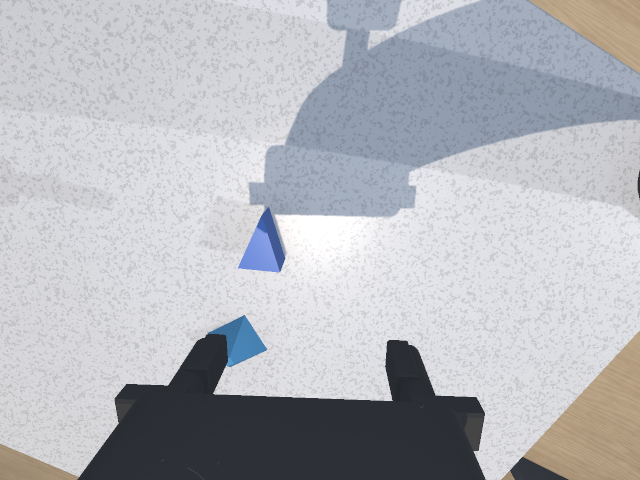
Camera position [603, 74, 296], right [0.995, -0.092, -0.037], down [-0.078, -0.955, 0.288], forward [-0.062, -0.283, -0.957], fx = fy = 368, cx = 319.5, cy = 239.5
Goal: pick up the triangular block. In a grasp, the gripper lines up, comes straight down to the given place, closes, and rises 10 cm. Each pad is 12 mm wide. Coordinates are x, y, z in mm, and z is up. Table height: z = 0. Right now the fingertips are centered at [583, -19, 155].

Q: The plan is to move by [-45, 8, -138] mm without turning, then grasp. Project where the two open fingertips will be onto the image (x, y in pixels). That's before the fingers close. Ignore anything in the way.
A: [218, 245] and [305, 247]

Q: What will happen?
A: It's held firmly, and lifts cleanly.
